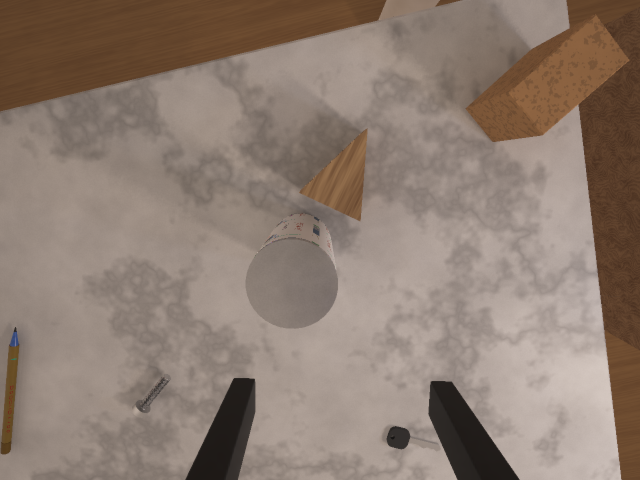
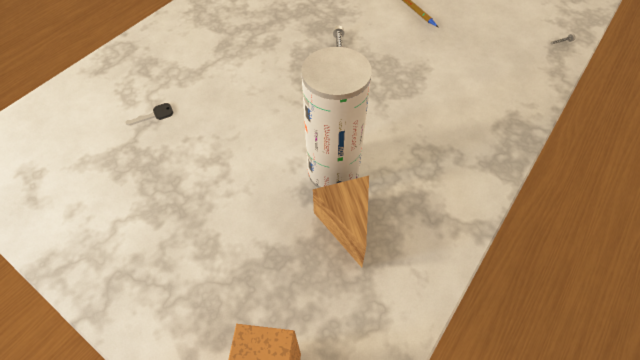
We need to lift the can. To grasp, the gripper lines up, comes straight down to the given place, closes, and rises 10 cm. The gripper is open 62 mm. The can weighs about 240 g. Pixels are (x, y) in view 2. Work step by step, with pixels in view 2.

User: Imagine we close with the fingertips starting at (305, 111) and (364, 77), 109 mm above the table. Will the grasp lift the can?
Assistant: Way in: clear.
The fingers overlap it by 25 mm from their tips.
Width at the pads: 52 mm
Once gripped, the pads press on it head-on.
Weight: about 240 g
Center of mass: (334, 127), 0 mm horizontally from the middle of where it's gripped
The pads can hold that.
Answer: Yes
